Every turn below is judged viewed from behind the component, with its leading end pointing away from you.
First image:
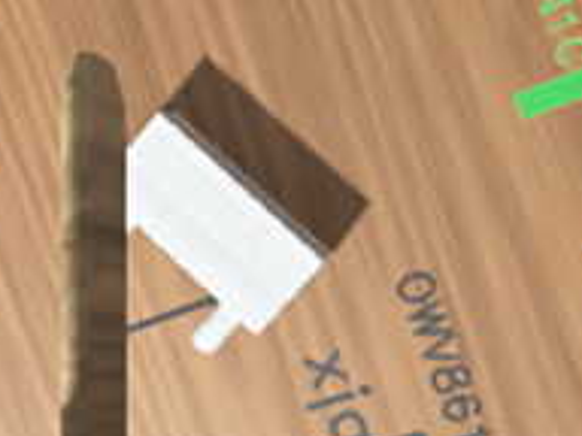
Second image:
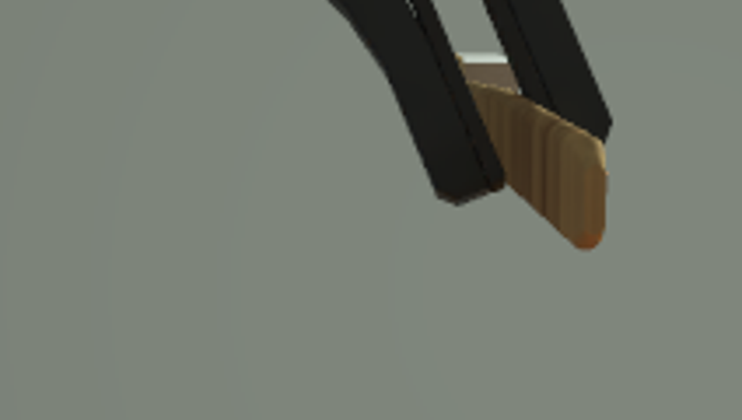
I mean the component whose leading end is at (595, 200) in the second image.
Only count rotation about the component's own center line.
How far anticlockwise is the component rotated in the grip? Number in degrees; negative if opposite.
21
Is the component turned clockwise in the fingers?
No
